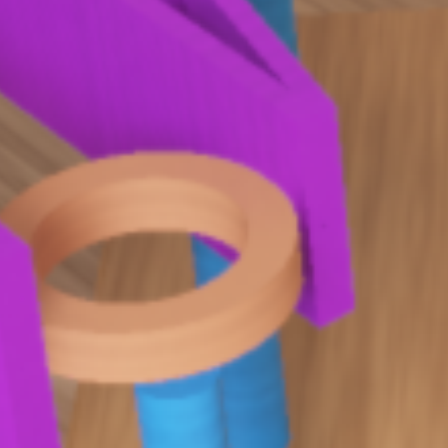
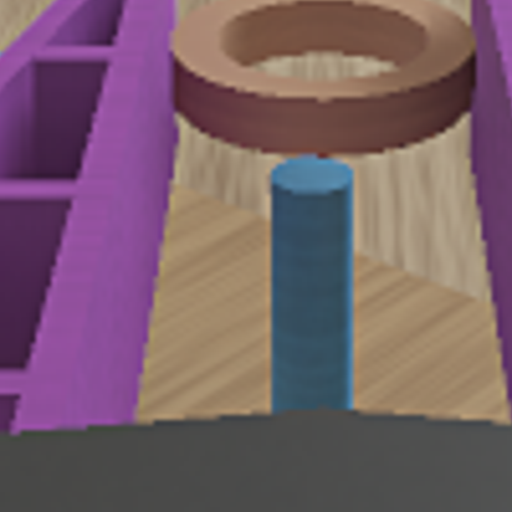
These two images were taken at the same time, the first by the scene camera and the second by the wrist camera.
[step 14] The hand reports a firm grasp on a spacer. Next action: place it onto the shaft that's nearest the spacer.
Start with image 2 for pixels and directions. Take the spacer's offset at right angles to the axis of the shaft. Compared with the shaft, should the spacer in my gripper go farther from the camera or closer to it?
It should go farther from the camera.
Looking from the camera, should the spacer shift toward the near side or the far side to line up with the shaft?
Far side
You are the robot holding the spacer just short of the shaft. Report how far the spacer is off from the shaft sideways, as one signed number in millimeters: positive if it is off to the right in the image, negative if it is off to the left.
+0.9 mm
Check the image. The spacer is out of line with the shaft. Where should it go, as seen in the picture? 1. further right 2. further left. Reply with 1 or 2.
2
